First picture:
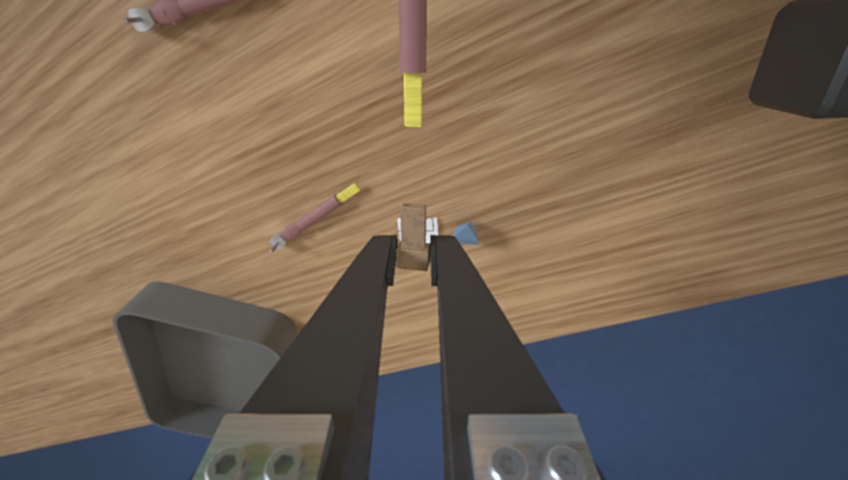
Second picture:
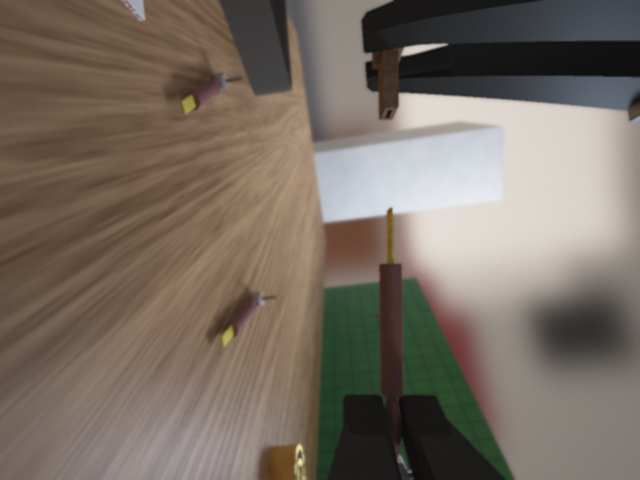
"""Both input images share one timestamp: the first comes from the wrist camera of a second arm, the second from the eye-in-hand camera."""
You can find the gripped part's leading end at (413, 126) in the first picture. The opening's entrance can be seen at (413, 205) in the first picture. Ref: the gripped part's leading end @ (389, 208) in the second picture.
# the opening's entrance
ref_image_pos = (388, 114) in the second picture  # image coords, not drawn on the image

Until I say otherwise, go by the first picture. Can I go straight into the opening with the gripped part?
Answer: Yes. It's lined up and straight, so push it straight in.
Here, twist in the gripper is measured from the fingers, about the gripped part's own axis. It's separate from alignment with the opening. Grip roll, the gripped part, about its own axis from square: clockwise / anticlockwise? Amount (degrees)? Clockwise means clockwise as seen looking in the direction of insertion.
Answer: 0°
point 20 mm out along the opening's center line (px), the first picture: (413, 146)
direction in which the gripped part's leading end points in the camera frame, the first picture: [-0.01, 0.87, 0.49]
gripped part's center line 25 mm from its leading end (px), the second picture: (390, 303)
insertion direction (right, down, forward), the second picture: [0.00, -1.00, 0.08]
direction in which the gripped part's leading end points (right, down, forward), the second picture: [0.00, -1.00, 0.08]
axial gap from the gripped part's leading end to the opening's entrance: 26.1 mm
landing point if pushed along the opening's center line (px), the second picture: (388, 114)
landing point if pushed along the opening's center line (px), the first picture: (413, 205)
